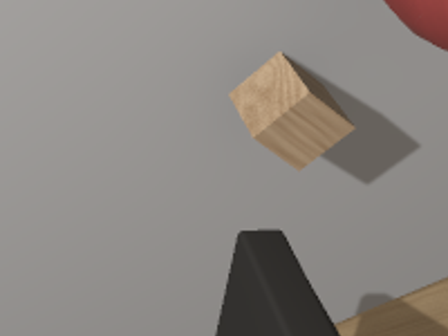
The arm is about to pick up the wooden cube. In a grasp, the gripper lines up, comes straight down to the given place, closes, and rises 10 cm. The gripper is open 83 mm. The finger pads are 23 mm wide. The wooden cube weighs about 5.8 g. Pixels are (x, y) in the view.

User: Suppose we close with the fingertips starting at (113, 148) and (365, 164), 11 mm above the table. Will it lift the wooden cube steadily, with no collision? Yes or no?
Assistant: No
